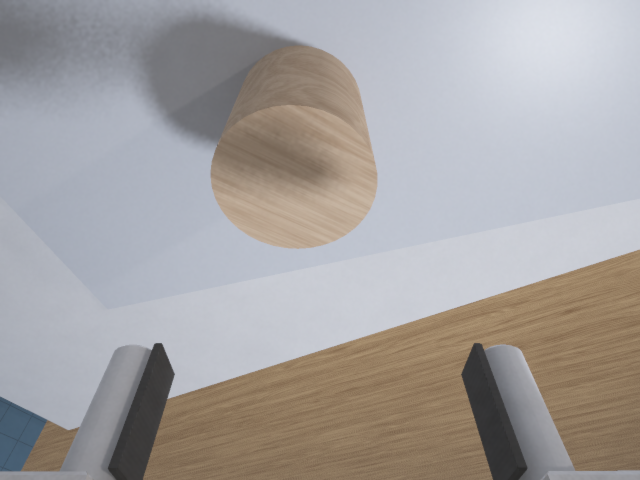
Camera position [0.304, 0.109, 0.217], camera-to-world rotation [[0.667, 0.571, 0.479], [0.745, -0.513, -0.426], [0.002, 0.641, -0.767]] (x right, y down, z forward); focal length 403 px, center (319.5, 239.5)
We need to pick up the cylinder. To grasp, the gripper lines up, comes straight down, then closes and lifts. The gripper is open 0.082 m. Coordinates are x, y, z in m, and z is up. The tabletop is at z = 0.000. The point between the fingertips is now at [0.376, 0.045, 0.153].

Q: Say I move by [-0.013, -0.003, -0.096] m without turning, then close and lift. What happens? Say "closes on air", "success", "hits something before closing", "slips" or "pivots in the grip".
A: success

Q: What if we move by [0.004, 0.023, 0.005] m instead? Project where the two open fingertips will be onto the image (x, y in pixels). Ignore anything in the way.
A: [233, 345] and [565, 345]

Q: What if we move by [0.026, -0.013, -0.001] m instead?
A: [215, 407] and [470, 406]

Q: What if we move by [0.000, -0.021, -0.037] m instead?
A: [165, 293] and [387, 293]

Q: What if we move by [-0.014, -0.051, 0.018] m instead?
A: [1, 463] and [295, 463]

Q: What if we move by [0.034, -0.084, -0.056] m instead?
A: [160, 356] and [320, 356]

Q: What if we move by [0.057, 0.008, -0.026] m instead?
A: [326, 355] and [538, 355]

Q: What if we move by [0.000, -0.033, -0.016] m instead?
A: [126, 356] and [367, 356]

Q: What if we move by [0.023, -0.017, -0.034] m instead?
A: [218, 324] and [430, 324]
